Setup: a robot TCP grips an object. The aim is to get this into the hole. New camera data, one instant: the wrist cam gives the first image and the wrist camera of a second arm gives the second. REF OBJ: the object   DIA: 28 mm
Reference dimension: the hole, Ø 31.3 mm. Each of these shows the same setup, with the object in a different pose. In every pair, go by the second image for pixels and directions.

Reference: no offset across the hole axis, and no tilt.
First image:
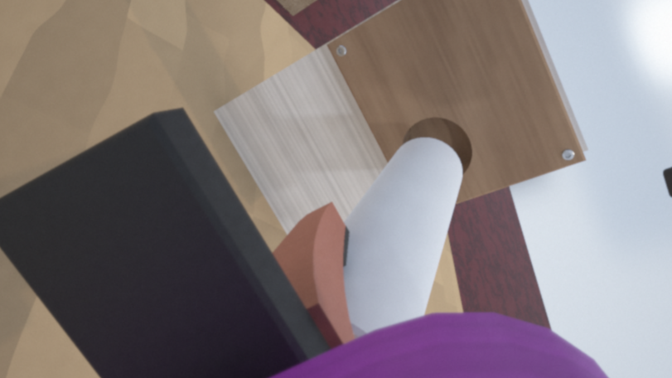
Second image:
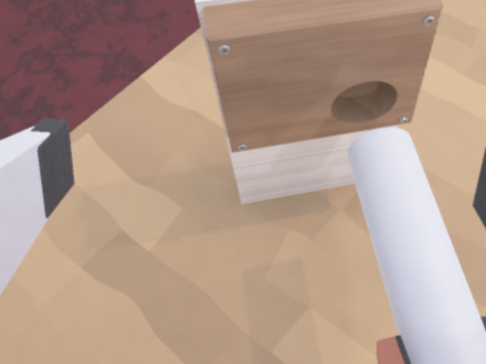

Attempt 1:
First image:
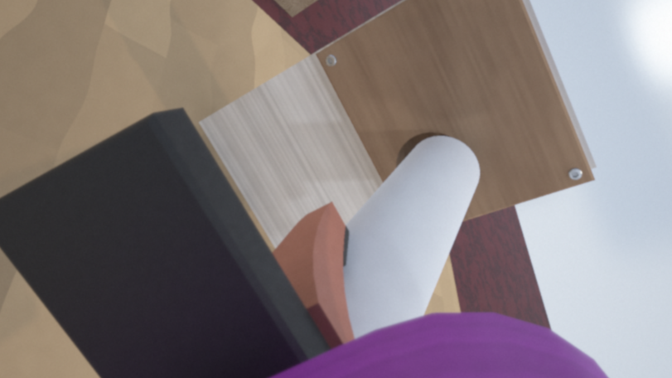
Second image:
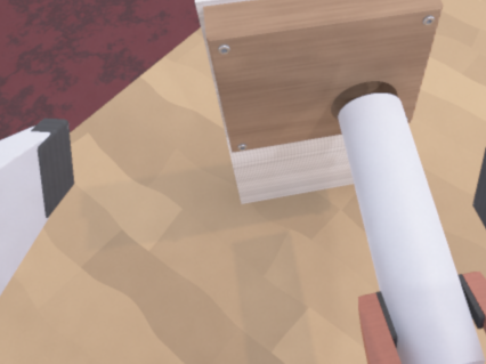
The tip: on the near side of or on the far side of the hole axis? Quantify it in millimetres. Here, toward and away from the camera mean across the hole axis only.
6.1 mm to the near side
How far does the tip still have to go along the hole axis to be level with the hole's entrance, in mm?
9.2 mm

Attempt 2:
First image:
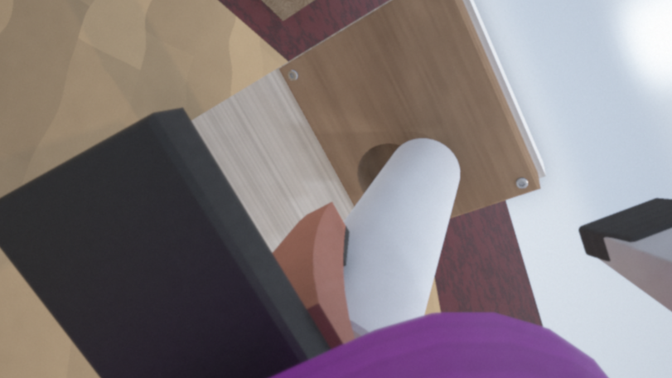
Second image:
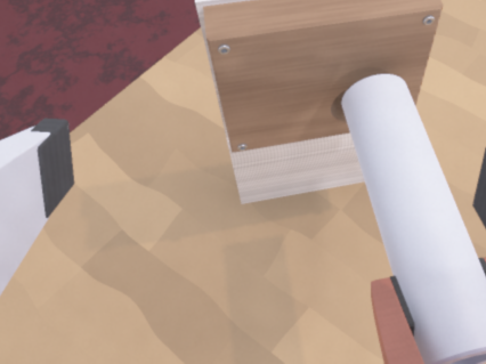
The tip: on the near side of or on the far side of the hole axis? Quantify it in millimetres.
16.8 mm to the near side
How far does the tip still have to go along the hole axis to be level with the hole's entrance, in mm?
9.9 mm
